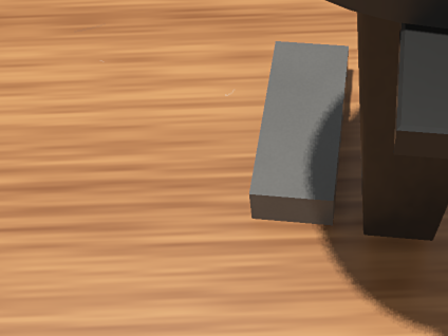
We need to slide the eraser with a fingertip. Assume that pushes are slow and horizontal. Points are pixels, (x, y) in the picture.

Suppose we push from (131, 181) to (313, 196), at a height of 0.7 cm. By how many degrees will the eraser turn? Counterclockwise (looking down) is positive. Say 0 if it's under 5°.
40
